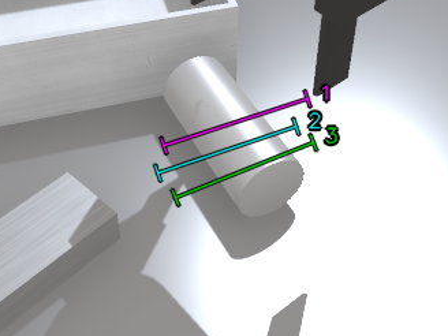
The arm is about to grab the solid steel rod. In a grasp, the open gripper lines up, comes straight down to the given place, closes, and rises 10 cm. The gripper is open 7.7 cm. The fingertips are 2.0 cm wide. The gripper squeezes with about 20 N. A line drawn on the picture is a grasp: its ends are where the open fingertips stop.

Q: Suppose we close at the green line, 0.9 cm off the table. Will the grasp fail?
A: No
